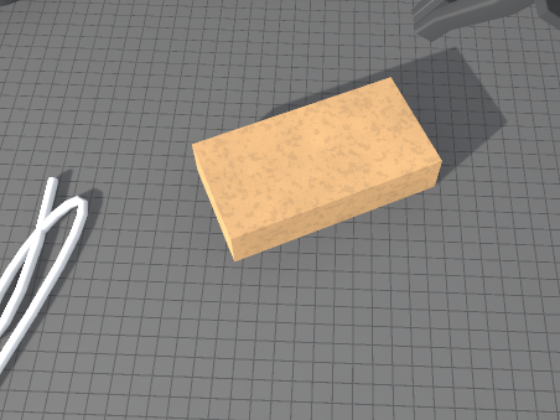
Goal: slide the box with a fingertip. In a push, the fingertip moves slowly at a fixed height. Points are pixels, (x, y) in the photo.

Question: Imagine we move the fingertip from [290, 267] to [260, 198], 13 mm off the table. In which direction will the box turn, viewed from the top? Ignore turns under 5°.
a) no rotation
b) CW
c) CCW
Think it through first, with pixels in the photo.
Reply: In the photo, it goes mostly up.
The center of mass is at [315, 165].
The push's line passes left of the center of mass.
Pushing up, left of the center of mass, turns it clockwise.
Answer: b
